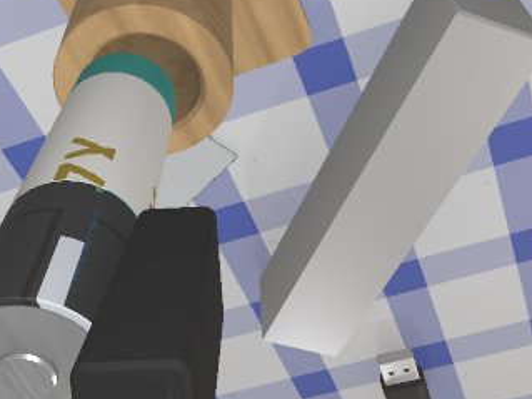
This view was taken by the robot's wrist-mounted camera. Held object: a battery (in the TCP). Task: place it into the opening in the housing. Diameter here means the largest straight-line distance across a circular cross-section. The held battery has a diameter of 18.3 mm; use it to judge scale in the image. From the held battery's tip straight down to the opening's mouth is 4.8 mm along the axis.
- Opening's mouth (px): (143, 86)
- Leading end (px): (125, 99)
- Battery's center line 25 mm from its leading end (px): (99, 170)
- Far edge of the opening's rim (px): (135, 131)
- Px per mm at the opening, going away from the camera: 4.5
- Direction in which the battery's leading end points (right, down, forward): [0.02, -0.43, 0.90]
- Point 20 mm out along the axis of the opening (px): (133, 153)
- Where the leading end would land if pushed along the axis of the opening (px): (128, 84)
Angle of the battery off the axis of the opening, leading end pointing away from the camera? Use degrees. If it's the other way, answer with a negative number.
+8.5
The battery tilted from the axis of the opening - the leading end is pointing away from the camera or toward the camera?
Away
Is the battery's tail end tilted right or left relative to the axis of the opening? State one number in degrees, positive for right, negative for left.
-3.8
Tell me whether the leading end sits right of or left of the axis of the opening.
Left
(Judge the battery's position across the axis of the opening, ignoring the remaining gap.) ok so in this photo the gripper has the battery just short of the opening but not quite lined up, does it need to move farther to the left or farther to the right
farther to the right
